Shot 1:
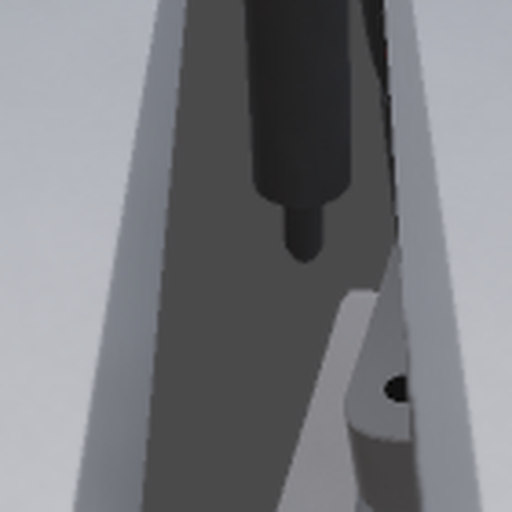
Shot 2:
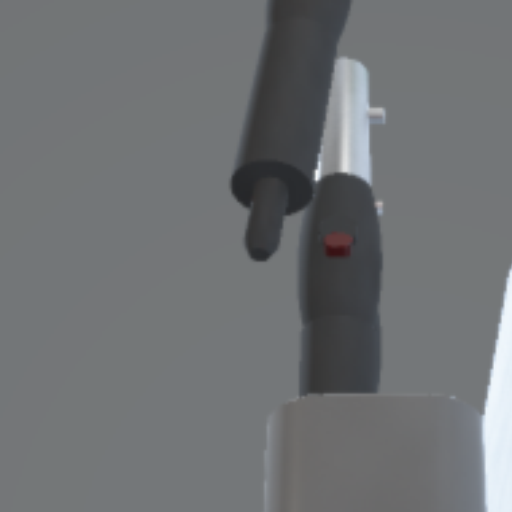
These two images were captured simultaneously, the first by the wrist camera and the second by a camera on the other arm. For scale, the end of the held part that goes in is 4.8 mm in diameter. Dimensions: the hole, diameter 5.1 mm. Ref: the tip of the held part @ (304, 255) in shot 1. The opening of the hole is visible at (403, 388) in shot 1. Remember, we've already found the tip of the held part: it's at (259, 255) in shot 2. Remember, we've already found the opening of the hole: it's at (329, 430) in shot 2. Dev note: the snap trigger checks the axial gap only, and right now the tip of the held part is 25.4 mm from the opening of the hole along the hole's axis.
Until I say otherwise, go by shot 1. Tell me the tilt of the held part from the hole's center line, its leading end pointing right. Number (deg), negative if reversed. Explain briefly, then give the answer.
Leading end at (304, 255)
30 mm back along its center line: (298, 52)
If it were straight, that would be at (273, 56)
The difference has a component of 25.4 px right
At about 8.92 px/mm, that's 25.4 / 8.92 = 2.8 mm
Its back end leans asin(2.8 / 30) = 5° that way, so its leading end points left
Final answer: -5
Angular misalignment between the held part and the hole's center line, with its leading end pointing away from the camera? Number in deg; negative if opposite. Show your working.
If it were straight, the held part would be seen about 49° from end-on
It's seen about 50° from end-on
Its back end leans 50 - 49 = 1° farther from the camera, so its leading end points closer to the camera
Final answer: -1
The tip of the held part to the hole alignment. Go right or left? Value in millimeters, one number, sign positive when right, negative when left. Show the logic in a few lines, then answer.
Leading end at (304, 255), hole at (403, 388)
Gap along the axis ≈ 25.4 mm
Pushed straight in, it lands at (327, 395)
Its miss has a component of 76.4 px left
Scale that way ≈ 7.68 px/mm
Offset = 76.4 / 7.68 = 9.9 mm
Final answer: 9.9
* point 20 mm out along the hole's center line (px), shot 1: (390, 279)
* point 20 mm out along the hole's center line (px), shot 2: (331, 298)
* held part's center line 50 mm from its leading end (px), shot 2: (305, 18)
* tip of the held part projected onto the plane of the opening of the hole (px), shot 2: (249, 420)
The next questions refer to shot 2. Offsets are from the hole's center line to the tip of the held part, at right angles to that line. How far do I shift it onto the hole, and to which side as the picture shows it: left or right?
9.8 mm to the right
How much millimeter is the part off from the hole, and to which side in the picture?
9.8 mm to the left
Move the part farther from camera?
Yes
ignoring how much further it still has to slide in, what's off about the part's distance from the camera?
it's too close
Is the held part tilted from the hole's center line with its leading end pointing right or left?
left
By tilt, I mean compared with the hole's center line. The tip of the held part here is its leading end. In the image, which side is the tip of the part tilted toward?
Left
